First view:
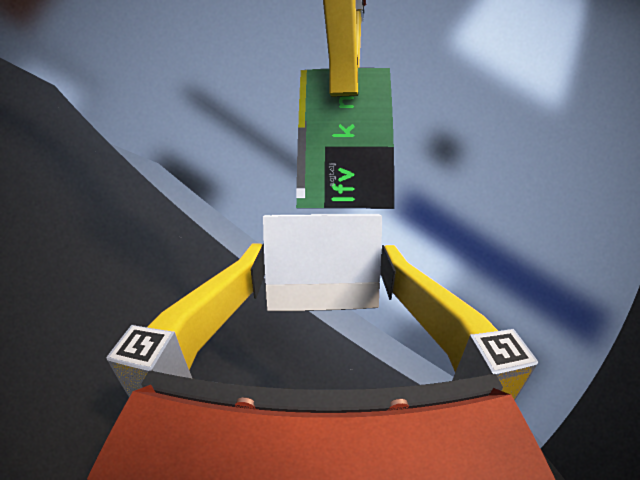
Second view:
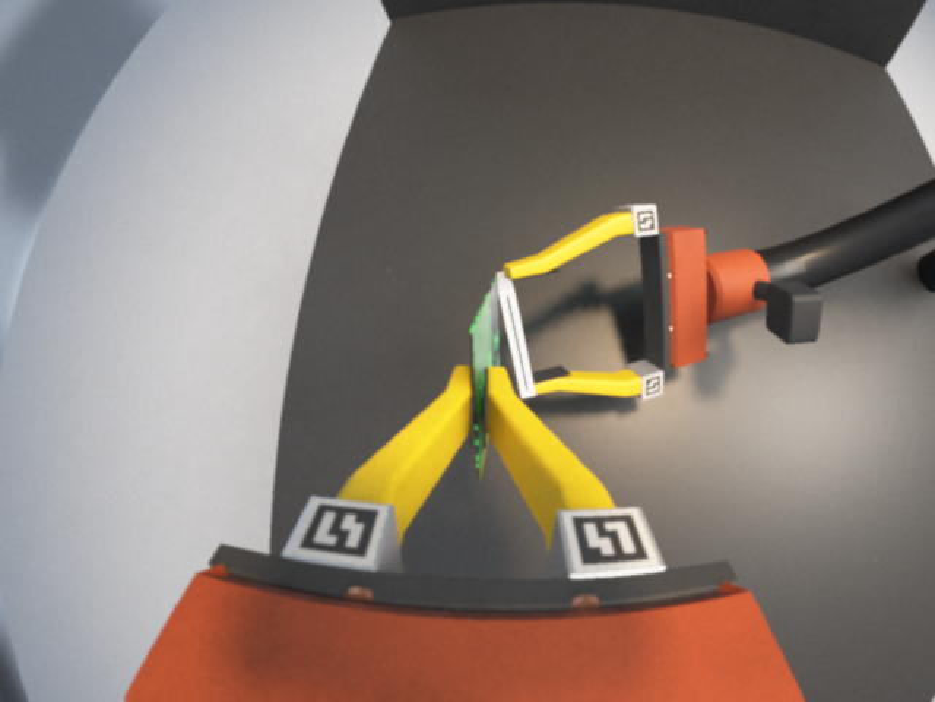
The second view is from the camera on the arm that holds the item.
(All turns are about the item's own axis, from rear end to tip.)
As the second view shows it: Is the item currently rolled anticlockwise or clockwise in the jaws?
Anticlockwise
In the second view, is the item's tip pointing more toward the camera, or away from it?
Away
